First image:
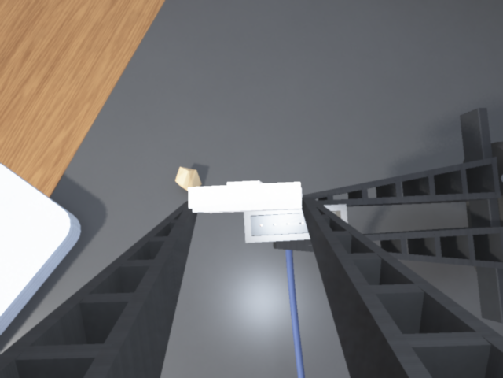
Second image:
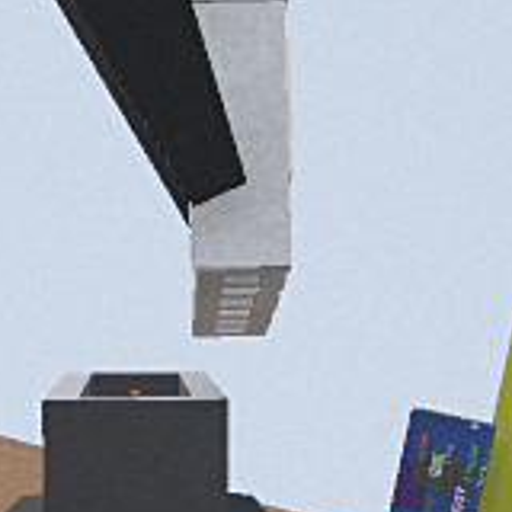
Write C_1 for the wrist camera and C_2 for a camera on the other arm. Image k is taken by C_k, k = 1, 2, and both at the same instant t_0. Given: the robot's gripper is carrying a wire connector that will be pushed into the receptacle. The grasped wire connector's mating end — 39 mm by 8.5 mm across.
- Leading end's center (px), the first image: (255, 201)
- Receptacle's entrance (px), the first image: (296, 223)
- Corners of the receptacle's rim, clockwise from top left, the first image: (250, 215), (340, 210), (342, 231), (251, 236)
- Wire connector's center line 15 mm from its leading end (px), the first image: (249, 199)
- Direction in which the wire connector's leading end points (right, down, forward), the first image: [0.17, 0.08, 0.98]
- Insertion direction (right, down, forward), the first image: [0.00, 0.10, 1.00]
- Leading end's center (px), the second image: (235, 307)
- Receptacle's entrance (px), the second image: (135, 383)
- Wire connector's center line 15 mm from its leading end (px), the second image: (232, 161)
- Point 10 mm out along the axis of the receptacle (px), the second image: (134, 272)
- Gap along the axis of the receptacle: 7 mm
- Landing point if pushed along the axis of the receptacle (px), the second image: (236, 373)
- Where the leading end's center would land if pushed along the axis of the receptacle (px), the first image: (255, 202)

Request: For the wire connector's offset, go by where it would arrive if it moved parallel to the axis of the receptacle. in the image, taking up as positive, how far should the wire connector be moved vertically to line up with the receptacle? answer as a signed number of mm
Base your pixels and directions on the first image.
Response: -9 mm

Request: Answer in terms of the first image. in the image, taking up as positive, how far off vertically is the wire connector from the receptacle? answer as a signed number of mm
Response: +9 mm

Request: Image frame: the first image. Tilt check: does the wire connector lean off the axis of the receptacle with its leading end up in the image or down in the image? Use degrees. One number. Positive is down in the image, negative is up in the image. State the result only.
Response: -1

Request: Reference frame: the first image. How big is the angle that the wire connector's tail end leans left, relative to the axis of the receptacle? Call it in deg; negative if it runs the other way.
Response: 10

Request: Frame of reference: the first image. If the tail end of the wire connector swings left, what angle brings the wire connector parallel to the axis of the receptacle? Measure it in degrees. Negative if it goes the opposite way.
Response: -10

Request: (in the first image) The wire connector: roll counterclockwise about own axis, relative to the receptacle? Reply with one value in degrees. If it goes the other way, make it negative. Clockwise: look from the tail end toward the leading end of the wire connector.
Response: -1

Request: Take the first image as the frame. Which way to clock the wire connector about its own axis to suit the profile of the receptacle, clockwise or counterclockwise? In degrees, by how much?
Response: 1° counterclockwise

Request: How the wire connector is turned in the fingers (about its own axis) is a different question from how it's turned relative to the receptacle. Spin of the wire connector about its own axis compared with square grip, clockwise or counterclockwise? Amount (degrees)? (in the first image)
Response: 0°

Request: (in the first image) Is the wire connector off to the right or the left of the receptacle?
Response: It's off to the left.

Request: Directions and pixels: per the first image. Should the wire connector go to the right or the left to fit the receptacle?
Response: It should go to the right.
